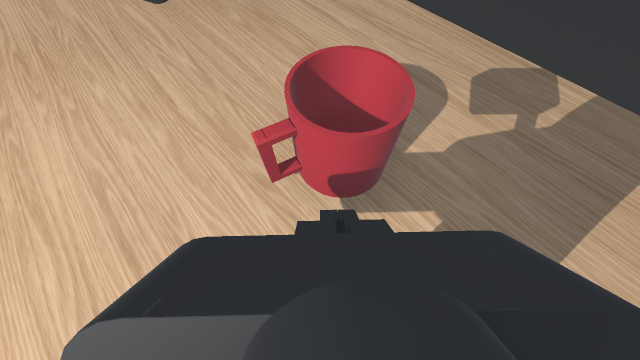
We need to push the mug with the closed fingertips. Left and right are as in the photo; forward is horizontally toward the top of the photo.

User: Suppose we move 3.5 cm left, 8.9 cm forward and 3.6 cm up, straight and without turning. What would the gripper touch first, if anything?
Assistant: The mug
